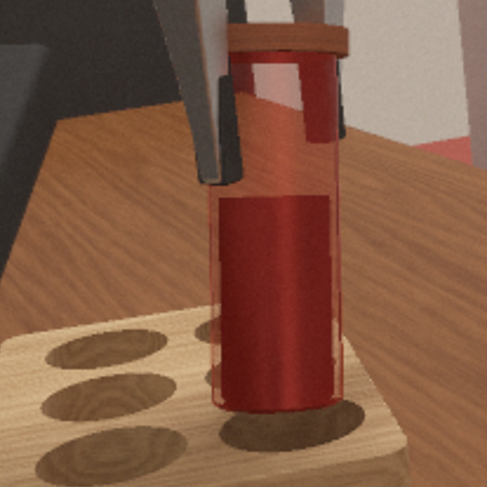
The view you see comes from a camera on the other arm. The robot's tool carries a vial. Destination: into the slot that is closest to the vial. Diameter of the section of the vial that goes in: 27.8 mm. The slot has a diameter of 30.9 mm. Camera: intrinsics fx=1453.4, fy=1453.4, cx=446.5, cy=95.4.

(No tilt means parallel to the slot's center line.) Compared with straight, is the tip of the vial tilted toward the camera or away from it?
The tip is tilted 11° toward the camera.

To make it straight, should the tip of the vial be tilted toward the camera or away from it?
The tip should be tilted 11° away from the camera.

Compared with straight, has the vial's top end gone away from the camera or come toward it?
Away

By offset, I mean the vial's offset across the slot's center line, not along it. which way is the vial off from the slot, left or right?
left

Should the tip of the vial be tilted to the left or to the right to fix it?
The tip should be tilted to the right.

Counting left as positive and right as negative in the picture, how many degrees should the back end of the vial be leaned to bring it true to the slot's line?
5°

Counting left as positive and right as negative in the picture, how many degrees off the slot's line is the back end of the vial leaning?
-5°
